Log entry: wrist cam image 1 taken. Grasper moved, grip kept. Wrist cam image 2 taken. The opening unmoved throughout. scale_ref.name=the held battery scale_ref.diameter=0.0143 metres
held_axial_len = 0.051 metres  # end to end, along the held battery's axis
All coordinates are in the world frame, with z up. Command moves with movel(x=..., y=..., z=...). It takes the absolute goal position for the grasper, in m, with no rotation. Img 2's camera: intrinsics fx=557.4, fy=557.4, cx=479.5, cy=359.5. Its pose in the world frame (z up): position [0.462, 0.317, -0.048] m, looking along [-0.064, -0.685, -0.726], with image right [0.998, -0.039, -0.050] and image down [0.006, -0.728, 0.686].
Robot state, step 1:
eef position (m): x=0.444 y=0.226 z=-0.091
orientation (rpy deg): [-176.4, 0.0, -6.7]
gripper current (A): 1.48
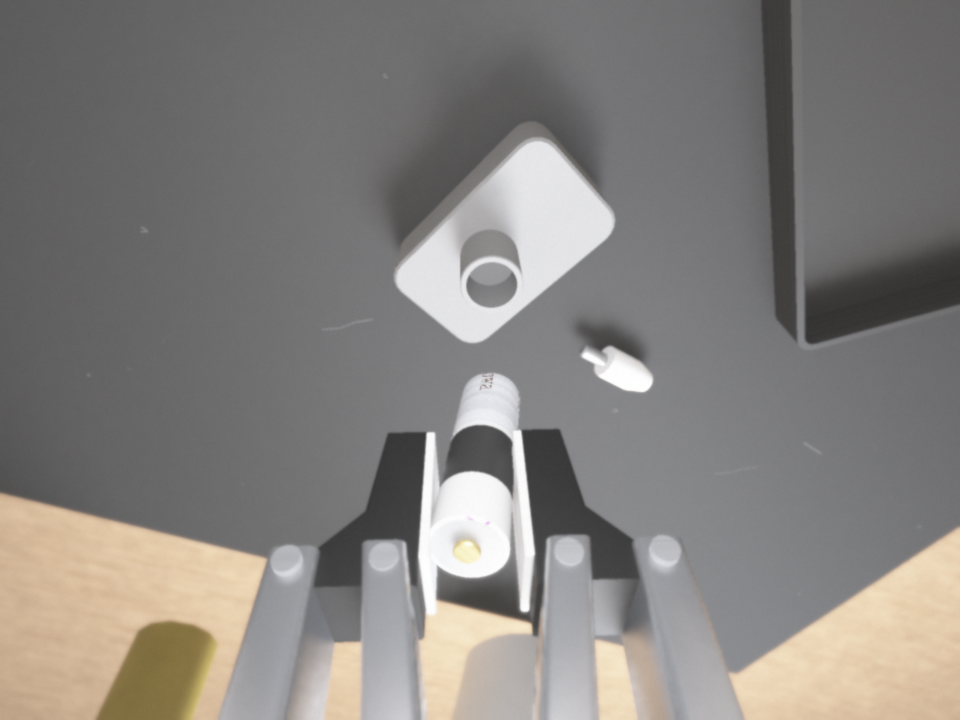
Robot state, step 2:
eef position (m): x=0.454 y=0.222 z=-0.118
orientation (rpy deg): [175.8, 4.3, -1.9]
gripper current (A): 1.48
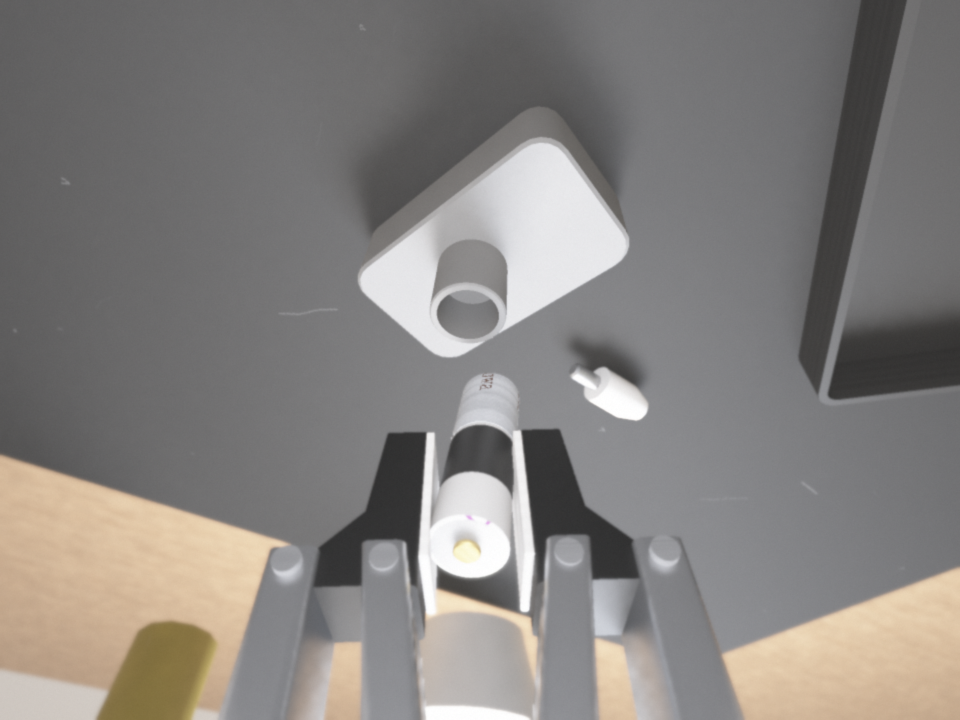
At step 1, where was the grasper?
x=0.444 y=0.226 z=-0.091
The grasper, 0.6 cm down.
movel(x=0.454, y=0.222, z=-0.124)
